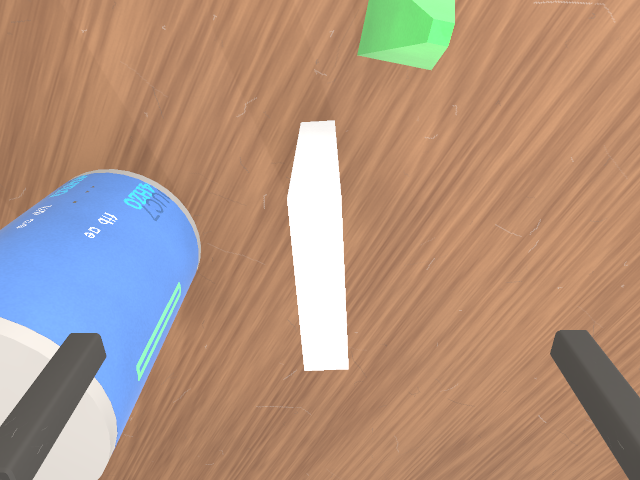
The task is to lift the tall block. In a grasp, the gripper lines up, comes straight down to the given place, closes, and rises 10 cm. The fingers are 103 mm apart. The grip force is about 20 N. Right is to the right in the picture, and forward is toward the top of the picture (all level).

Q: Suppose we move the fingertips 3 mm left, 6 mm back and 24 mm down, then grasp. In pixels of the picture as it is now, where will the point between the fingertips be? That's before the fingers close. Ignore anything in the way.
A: [315, 304]

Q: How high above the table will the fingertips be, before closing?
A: 92 mm

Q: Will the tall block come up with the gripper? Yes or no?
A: No

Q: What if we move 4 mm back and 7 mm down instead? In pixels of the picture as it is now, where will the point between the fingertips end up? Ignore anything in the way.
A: [326, 337]

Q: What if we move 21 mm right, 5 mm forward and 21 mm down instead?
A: [404, 276]

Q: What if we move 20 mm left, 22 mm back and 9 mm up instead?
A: [241, 442]

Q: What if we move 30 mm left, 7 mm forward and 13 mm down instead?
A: [203, 286]
